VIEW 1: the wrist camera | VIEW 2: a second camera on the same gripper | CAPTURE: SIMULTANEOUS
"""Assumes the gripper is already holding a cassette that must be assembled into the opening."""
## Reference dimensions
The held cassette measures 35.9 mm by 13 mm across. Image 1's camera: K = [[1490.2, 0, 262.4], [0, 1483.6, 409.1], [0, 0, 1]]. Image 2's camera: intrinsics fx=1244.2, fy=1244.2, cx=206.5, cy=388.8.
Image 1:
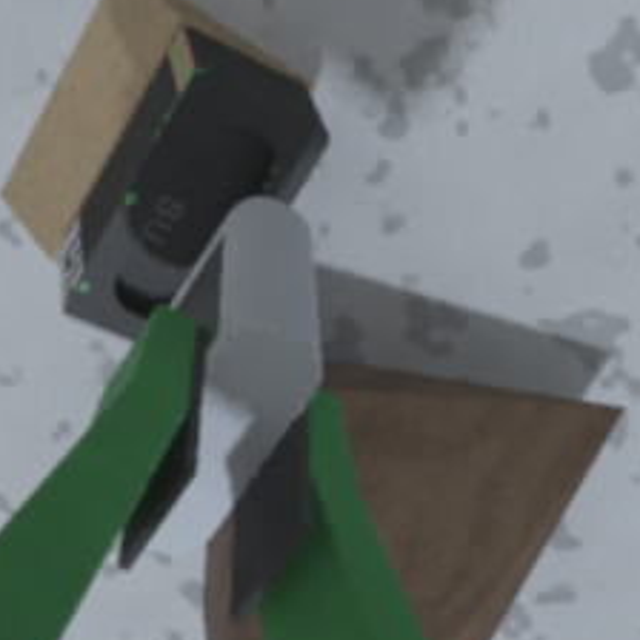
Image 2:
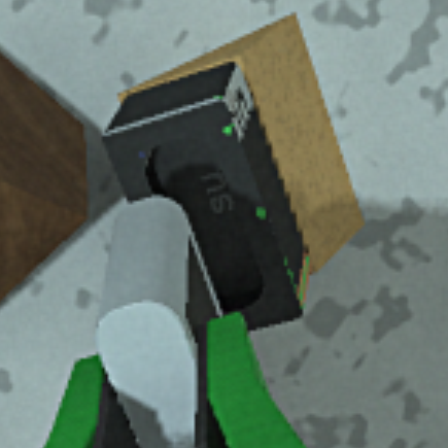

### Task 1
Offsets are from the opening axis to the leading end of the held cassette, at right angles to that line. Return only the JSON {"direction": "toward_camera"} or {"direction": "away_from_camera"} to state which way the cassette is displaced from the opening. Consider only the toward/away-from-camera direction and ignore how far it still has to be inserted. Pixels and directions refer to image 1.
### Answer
{"direction": "away_from_camera"}
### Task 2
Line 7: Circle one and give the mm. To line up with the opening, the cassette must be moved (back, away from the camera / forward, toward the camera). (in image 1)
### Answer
Forward, toward the camera, 1.3 mm
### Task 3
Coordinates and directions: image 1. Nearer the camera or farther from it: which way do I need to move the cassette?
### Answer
Nearer the camera.
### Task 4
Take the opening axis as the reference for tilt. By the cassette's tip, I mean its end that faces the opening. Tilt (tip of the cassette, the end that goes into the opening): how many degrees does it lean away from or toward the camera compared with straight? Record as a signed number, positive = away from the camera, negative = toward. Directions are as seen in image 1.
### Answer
6°
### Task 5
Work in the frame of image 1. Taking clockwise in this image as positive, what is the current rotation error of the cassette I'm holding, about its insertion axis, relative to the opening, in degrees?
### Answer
+2°
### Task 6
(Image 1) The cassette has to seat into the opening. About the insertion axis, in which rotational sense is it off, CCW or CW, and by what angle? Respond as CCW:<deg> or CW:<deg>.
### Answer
CW:2
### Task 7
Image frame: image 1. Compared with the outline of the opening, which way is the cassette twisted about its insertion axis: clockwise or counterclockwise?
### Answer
It's twisted clockwise.
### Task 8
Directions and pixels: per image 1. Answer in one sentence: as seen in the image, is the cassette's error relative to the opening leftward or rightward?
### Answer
Its error is rightward.
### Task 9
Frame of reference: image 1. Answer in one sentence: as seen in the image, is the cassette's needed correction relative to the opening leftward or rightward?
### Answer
Its needed correction is leftward.
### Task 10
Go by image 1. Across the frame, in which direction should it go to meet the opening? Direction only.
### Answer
left
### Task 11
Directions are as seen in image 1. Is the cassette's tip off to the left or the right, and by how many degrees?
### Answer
The right, 7°
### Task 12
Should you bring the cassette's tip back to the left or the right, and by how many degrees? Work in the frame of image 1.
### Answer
The left, 7°
